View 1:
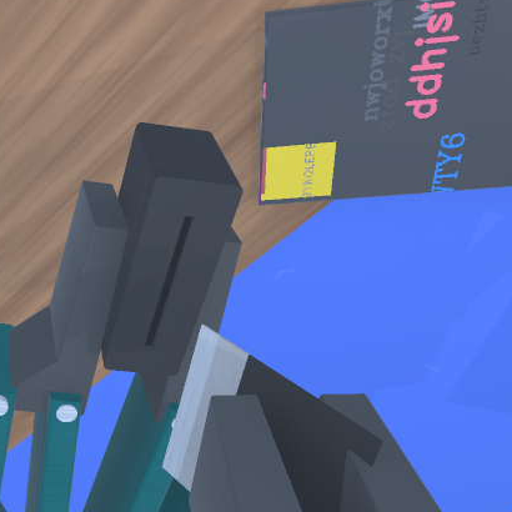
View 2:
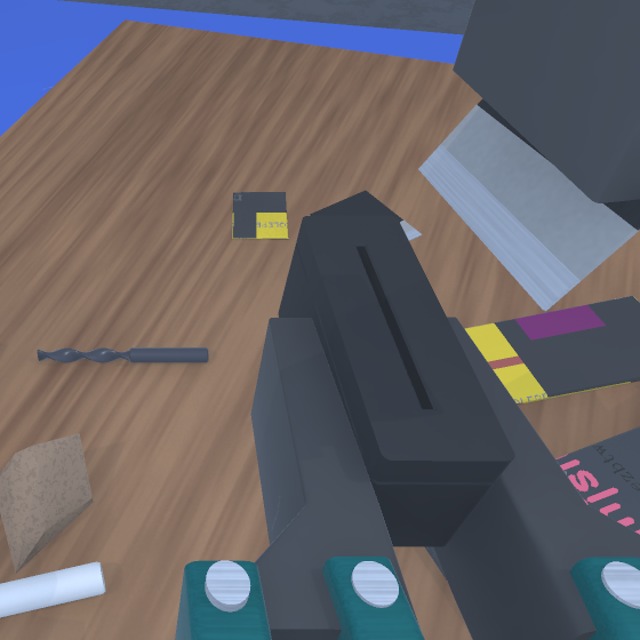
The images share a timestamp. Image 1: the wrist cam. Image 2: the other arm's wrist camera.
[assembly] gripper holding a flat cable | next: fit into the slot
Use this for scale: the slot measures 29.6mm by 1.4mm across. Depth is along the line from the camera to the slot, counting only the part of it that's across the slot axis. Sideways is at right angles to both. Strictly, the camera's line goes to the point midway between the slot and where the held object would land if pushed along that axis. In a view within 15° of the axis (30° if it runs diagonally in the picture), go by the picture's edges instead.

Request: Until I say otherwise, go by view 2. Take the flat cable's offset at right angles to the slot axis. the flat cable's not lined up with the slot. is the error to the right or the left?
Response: to the right
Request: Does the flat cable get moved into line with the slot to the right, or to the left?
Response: left
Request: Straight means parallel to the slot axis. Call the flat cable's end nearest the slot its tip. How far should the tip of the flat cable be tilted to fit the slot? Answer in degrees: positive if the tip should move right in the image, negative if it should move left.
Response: +19°
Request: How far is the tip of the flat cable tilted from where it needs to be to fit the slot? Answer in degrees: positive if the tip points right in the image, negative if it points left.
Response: -19°
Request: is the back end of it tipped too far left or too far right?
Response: right
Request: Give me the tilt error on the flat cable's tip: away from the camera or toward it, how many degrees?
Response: Toward the camera, 25°
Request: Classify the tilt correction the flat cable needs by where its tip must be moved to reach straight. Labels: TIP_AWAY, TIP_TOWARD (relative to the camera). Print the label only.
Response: TIP_AWAY
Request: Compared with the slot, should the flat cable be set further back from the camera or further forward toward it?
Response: Further back
